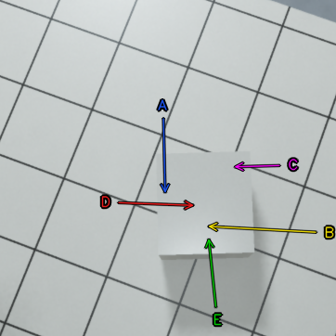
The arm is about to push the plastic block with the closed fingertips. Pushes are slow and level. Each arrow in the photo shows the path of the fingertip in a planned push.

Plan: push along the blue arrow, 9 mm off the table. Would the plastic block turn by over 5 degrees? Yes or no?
Yes
